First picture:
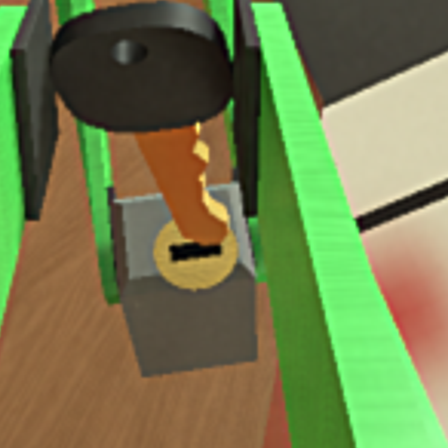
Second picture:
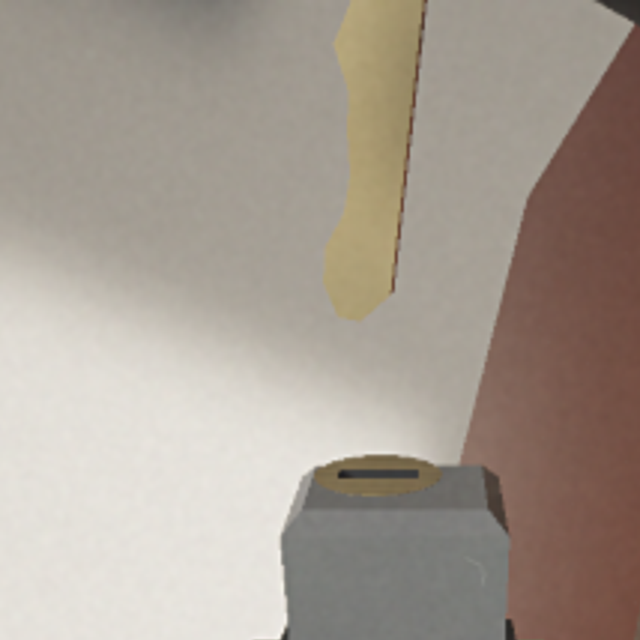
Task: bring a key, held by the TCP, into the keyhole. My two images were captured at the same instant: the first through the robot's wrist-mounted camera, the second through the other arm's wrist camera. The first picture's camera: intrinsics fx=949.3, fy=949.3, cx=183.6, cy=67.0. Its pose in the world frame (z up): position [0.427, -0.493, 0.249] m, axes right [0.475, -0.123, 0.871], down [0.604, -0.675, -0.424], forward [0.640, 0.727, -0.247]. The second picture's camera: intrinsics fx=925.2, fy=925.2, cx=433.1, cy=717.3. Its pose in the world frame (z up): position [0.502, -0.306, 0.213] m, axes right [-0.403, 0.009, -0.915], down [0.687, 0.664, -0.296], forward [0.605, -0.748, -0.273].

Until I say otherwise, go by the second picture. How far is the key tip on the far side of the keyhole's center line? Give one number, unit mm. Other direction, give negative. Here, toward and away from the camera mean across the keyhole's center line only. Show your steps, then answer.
The second picture: tip at (351, 317), keyhole at (378, 474)
The first picture: tip at (212, 236), keyhole at (195, 250)
Let g be the gap along the axis, d the offset away from the second picture's camera, and s the offset to the right in the second picture
s ≈ -2.2 mm
In the second picture it looks 16.0 mm out along the axis: 0.95 g + 0.31 d = 16.0
In the first picture it looks 1.7 mm out along the axis: 0.46 g - 0.89 d - 0.08 s = 1.7
Solving: g = 14.9 mm, d = 6.0 mm
Answer: 6.0

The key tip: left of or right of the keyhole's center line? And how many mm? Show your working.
Tip at (351, 317), keyhole at (378, 474)
Gap along the axis ≈ 14.9 mm
Pushed straight in, it lands at (357, 458)
Its miss has a component of 19.7 px left
Scale that way ≈ 8.96 px/mm
Offset = 19.7 / 8.96 = 2.2 mm
Answer: 2.2 mm left

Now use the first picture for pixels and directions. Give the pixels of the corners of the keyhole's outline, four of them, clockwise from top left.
(168, 245), (220, 237), (223, 255), (170, 262)

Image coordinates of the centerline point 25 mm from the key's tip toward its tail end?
(176, 151)

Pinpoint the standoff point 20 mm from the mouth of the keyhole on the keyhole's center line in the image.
(188, 188)

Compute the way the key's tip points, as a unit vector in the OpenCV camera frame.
[0.21, 0.58, 0.79]

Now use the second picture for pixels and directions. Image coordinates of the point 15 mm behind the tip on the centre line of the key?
(366, 153)

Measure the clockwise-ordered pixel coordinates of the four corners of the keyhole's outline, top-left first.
(339, 469), (418, 469), (418, 479), (337, 479)

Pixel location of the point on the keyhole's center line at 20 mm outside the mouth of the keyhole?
(371, 272)

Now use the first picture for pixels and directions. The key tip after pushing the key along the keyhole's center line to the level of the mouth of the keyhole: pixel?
(216, 279)
